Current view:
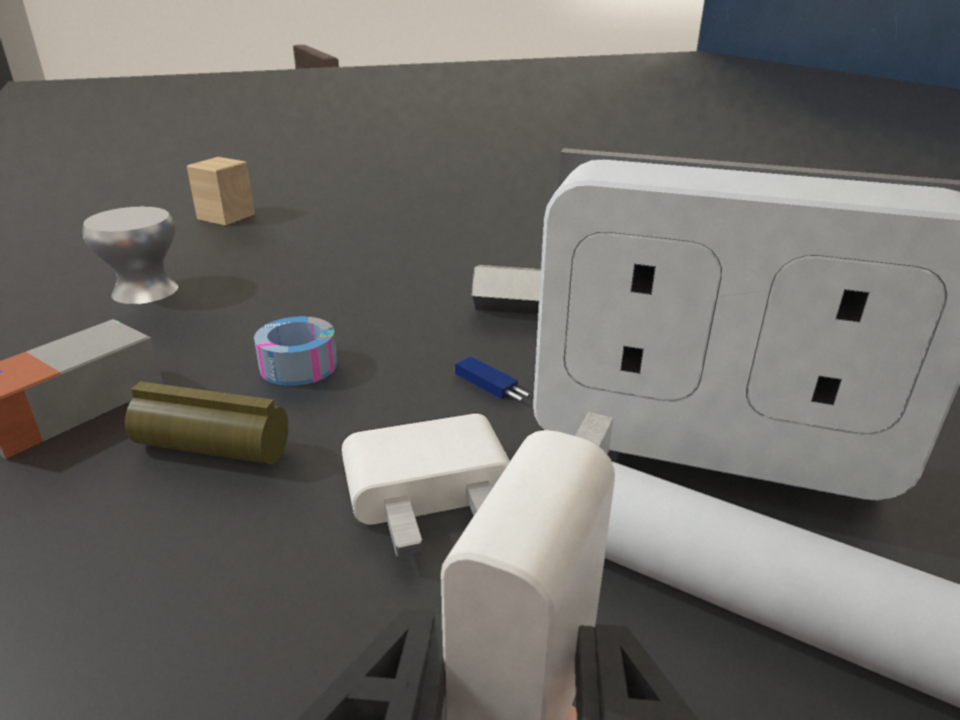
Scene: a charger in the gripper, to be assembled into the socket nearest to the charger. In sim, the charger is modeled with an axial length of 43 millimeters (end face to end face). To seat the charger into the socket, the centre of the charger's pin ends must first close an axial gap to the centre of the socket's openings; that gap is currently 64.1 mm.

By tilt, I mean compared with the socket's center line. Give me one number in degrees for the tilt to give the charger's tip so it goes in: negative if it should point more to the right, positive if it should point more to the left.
+7°

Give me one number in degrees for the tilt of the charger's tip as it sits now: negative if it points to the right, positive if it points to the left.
-7°
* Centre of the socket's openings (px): (637, 320)
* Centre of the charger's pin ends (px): (593, 482)
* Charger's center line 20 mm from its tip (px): (554, 564)
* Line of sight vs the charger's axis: 41°
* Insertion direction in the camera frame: [0.30, -0.47, 0.83]
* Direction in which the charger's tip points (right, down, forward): [0.41, -0.45, 0.79]
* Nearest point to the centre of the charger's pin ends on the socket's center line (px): (593, 482)
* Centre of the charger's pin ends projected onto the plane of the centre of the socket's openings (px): (637, 321)
